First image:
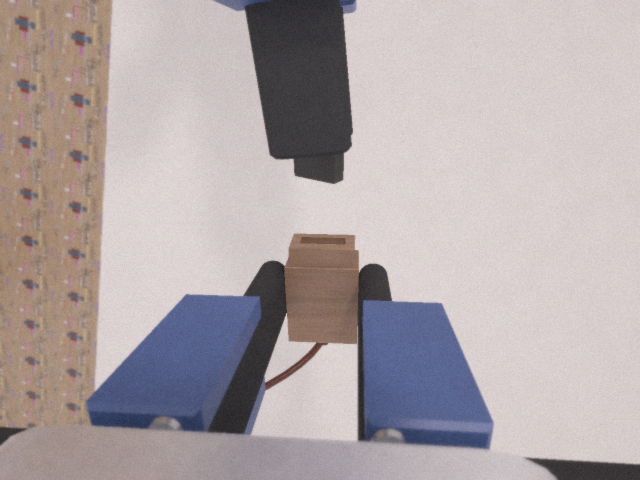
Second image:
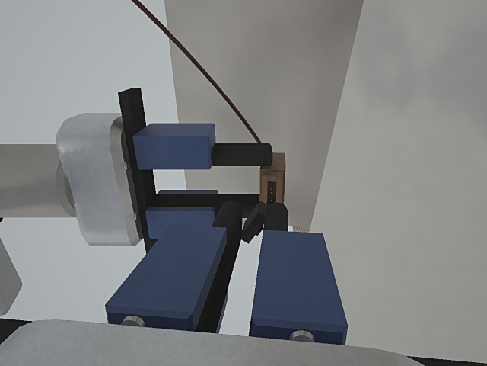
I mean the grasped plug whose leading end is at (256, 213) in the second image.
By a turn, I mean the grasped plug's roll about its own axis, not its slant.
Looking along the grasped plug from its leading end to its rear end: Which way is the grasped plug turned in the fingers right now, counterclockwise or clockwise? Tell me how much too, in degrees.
Counterclockwise, 31°
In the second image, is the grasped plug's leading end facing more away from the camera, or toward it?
Away
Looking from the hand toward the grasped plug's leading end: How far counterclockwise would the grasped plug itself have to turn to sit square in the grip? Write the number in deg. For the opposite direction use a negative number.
+31
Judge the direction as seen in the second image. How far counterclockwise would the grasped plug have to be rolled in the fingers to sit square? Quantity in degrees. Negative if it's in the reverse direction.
+31
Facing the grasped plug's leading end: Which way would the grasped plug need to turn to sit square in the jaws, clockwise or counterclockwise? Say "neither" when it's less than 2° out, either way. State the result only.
Clockwise
